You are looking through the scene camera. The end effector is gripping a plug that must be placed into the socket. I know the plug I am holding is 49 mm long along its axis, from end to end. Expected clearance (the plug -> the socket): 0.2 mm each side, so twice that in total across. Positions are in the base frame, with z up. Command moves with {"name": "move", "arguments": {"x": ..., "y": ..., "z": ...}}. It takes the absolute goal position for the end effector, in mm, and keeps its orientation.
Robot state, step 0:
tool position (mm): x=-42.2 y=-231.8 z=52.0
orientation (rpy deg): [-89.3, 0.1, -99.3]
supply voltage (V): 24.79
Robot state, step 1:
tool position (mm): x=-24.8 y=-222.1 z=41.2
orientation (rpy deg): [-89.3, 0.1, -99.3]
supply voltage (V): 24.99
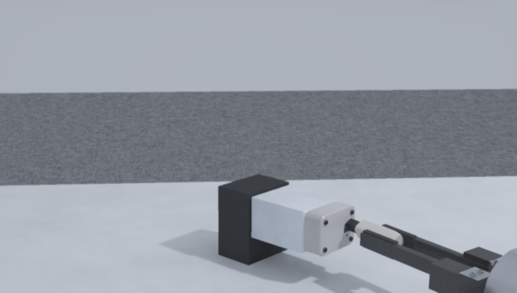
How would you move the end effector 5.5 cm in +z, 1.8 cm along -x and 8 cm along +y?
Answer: {"name": "move", "arguments": {"x": -42.8, "y": -142.1, "z": 96.2}}
